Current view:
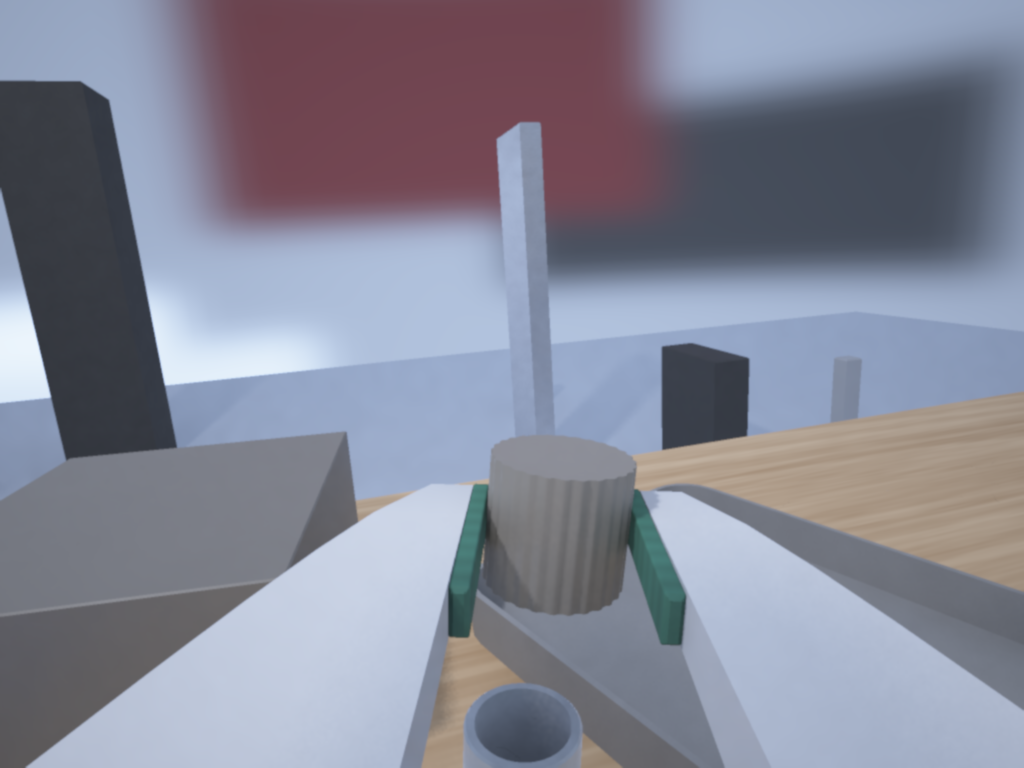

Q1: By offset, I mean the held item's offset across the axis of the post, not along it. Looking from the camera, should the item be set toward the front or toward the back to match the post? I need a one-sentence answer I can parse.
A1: It should be set toward the front.
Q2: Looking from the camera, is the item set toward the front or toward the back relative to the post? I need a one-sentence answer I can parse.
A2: It is set toward the back.
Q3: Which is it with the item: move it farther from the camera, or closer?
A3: Move it closer to the camera, 11 mm.
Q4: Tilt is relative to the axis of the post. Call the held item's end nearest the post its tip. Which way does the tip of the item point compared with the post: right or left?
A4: Left
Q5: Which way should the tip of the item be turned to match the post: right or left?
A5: Right
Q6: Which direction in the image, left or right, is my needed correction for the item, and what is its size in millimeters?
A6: Left, 3 mm
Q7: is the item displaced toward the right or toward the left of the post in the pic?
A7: toward the right
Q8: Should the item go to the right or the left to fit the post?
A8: It should go to the left.
